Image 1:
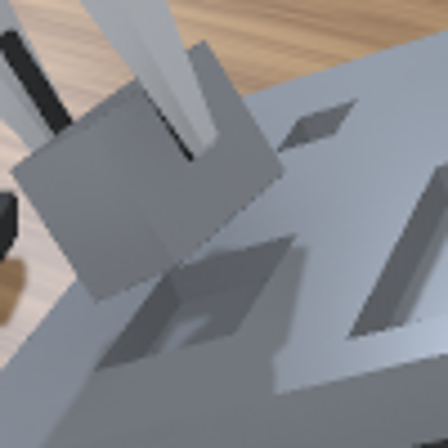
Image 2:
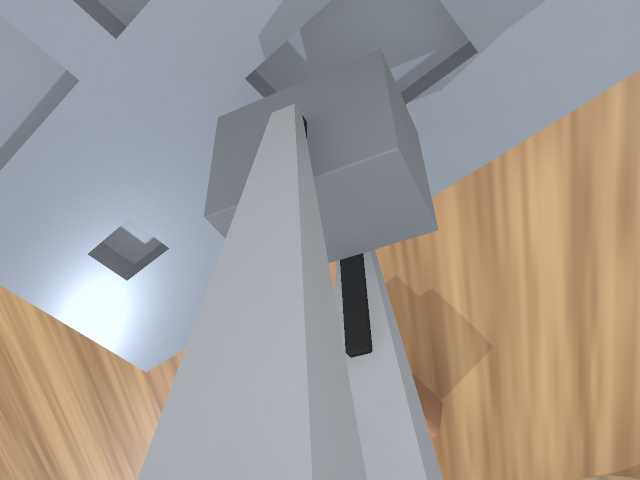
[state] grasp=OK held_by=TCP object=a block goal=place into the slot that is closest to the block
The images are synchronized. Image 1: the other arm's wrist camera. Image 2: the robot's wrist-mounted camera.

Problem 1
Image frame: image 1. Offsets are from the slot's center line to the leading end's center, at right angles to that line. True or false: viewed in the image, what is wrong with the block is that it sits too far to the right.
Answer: True

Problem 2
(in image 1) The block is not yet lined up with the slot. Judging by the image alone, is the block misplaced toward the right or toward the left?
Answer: Toward the right

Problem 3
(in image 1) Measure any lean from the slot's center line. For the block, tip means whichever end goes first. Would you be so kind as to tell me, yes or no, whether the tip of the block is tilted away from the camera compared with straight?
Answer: No

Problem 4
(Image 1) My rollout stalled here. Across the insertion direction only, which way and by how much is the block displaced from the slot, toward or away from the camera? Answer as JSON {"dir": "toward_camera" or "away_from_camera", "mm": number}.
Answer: {"dir": "away_from_camera", "mm": 10.9}

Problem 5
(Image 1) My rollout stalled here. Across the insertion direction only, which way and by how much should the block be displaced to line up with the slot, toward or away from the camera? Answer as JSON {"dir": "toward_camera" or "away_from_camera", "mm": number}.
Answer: {"dir": "toward_camera", "mm": 10.9}

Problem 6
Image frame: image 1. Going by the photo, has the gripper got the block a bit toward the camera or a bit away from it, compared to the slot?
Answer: A bit away from the camera, 10.9 mm.

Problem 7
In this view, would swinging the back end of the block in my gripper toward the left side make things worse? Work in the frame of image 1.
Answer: Yes

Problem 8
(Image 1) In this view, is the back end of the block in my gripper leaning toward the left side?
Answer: Yes

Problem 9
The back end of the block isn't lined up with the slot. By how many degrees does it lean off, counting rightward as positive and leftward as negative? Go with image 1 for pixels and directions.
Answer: -8°
